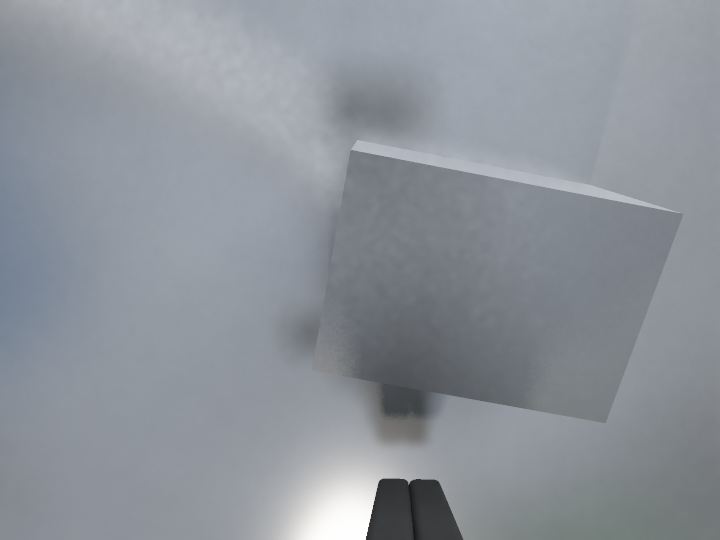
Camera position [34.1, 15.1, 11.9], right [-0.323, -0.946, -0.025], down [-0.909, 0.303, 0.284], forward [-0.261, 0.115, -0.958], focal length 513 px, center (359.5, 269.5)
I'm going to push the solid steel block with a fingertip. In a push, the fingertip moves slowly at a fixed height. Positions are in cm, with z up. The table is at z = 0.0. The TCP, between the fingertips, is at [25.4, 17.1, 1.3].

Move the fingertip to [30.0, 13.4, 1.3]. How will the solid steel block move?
It slides, and turns counterclockwise by about 20° (seen from above).
